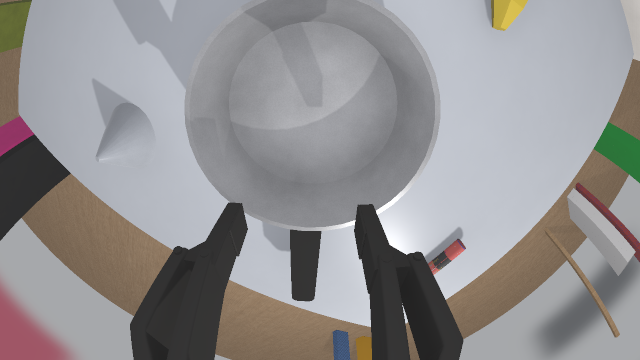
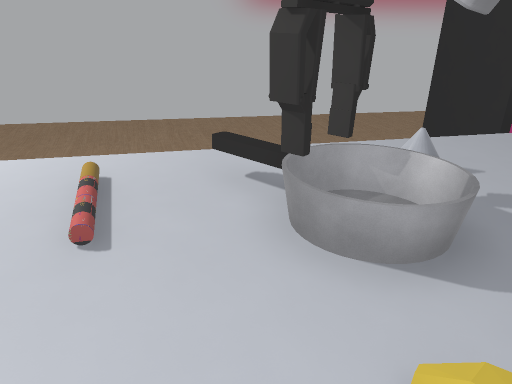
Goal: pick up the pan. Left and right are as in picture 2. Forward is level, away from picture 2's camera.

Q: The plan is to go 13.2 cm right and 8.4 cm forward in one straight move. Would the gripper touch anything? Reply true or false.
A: false
